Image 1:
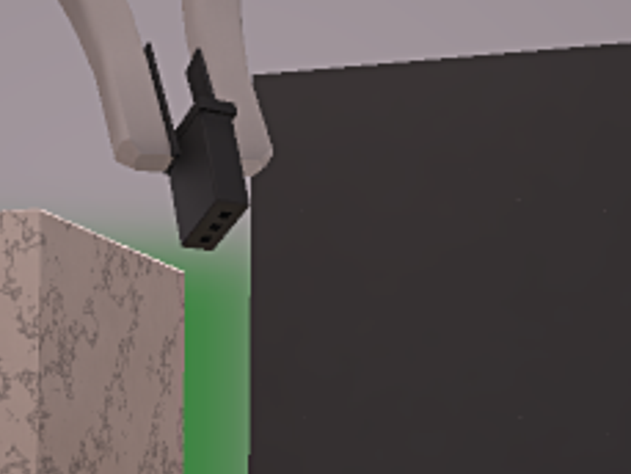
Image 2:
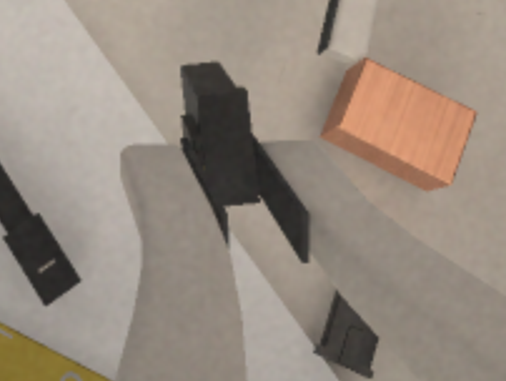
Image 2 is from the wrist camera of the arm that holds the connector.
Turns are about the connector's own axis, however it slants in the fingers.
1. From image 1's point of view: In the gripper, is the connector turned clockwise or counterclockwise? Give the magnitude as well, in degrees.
5° clockwise
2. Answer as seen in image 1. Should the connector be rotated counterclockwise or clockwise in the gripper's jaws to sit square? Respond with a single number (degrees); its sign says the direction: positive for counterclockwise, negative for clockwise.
+5
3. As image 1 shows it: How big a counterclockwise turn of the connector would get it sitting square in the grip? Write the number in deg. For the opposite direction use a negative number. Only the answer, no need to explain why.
+5
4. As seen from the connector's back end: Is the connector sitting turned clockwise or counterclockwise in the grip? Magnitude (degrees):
5° counterclockwise
